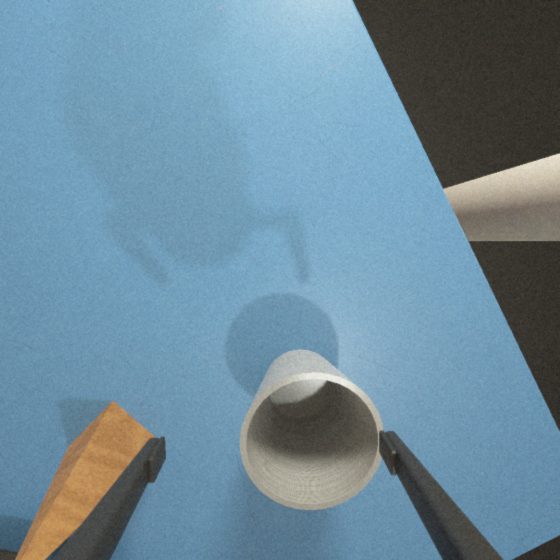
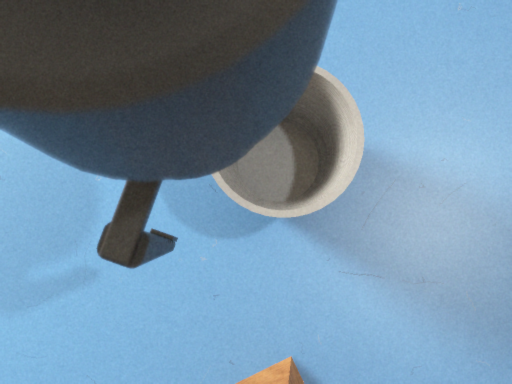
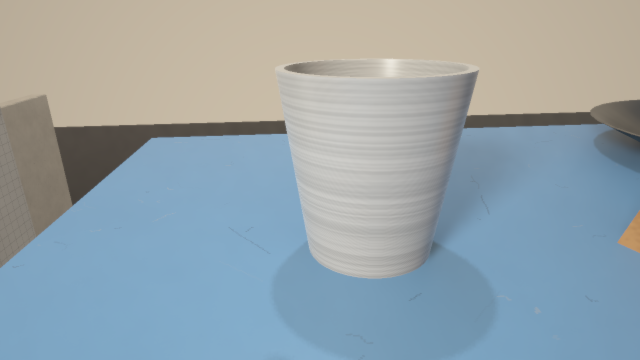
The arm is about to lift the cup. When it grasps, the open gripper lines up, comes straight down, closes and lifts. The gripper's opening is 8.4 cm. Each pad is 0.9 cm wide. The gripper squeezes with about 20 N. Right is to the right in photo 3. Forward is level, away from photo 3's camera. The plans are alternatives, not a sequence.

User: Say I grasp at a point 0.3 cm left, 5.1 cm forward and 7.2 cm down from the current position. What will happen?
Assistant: It's held firmly, and lifts cleanly.

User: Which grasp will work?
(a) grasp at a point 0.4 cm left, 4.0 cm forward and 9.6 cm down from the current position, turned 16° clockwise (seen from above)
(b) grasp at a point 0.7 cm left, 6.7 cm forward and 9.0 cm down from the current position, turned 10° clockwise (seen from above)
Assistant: (a)

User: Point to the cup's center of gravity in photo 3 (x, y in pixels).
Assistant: [371, 168]

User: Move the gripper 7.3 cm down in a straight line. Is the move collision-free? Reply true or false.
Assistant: false
